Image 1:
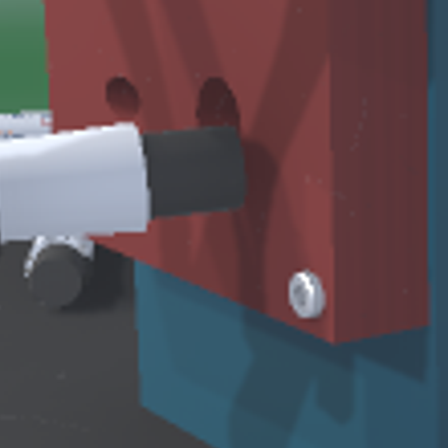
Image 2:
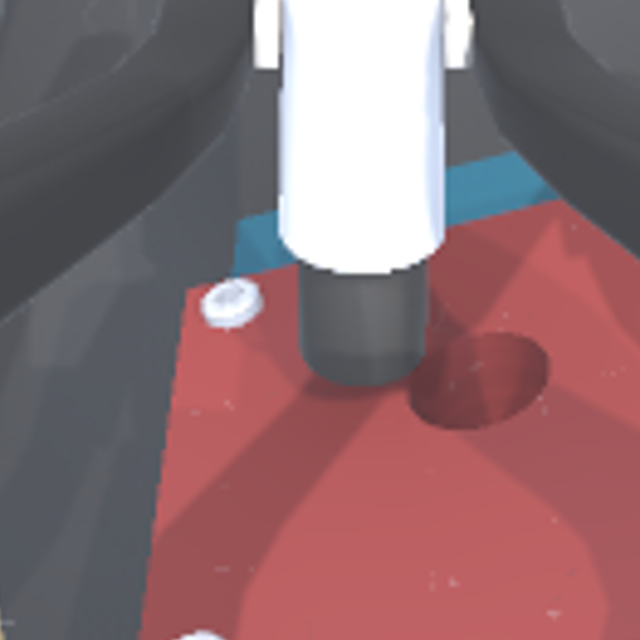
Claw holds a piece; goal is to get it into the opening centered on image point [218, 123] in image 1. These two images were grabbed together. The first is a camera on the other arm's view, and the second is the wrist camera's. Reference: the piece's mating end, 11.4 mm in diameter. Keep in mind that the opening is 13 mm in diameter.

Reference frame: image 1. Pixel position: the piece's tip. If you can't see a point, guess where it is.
(236, 167)
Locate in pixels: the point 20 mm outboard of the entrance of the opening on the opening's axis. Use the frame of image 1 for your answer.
(84, 138)
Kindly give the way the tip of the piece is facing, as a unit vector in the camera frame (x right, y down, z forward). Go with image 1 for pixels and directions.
[0.95, -0.11, 0.29]
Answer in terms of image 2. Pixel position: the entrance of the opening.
(478, 379)
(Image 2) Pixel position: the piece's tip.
(362, 350)
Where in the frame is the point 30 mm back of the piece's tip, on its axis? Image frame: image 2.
(362, 50)
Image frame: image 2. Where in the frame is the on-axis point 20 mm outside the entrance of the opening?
(417, 198)
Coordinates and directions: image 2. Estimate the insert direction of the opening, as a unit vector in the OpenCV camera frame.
[0.26, 0.88, 0.41]
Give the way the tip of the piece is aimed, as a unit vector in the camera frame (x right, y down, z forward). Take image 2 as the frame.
[-0.02, 0.93, 0.38]
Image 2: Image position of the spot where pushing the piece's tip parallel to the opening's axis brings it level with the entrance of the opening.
(371, 373)
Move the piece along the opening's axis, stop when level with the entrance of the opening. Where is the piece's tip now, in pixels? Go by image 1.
(254, 164)
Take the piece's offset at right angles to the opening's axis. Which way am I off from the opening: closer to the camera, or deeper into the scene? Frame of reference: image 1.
Closer to the camera.
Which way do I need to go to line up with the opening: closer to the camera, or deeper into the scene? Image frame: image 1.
Deeper into the scene.
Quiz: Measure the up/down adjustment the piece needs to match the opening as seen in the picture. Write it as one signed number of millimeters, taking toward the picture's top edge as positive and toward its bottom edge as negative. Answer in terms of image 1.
+6.2 mm
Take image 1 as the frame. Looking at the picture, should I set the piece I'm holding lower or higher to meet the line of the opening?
higher
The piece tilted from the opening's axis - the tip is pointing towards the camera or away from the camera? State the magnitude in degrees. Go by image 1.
towards, 16.5°
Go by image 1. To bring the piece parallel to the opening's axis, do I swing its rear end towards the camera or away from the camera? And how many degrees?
towards, 16.5°
